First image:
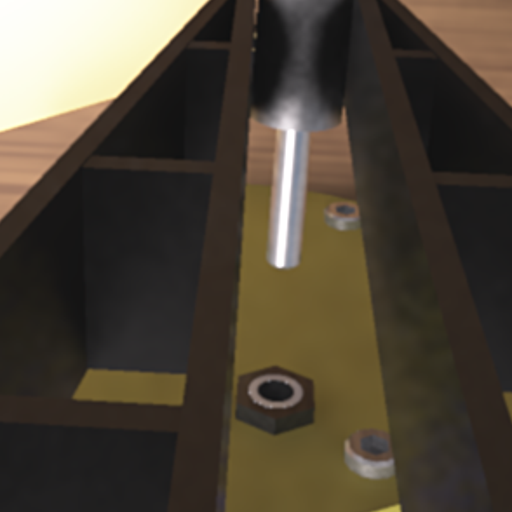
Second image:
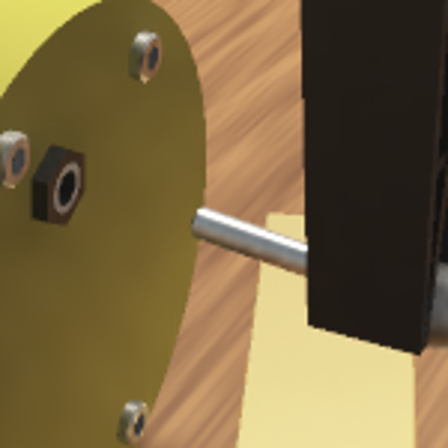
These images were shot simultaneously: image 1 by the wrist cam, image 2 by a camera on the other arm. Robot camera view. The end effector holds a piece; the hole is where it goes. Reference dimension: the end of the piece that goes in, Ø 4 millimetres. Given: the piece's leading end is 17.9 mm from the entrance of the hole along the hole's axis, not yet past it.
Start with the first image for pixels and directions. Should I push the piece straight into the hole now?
Not yet. Swing the piece's tail end 5° toward the camera, pivoting on its leading end. Then slide it straight in.
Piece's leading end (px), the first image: (283, 264)
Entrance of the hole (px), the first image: (275, 391)
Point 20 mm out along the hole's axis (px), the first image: (284, 248)
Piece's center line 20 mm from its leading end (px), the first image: (297, 99)
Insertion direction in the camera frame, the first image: [-0.02, 0.92, 0.40]
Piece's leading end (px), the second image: (195, 220)
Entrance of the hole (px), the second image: (66, 187)
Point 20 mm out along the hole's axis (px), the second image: (210, 225)
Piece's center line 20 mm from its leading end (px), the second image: (342, 273)
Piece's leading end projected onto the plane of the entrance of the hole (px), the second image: (66, 187)
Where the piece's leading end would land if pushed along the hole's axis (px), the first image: (275, 391)
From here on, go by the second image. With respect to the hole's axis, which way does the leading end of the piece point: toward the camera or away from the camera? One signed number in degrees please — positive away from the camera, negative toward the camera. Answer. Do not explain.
-1
